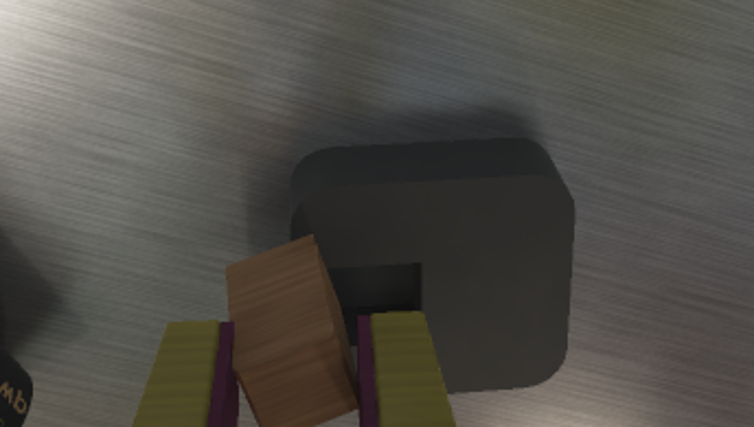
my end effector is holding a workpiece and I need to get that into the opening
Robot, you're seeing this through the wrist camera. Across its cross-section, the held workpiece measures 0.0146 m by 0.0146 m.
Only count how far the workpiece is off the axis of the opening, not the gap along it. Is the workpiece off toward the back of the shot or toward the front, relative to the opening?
Toward the front

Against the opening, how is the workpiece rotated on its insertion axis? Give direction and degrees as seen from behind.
Anticlockwise 17°

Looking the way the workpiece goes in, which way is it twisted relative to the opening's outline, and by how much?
Counterclockwise, 17°

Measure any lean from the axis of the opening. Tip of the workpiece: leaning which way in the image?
Left

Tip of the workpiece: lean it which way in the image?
Right

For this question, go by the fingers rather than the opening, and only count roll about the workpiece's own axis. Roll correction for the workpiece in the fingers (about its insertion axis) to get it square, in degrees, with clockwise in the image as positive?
16°

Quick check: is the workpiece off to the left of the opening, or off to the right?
It's off to the left.

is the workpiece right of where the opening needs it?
no

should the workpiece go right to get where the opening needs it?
yes
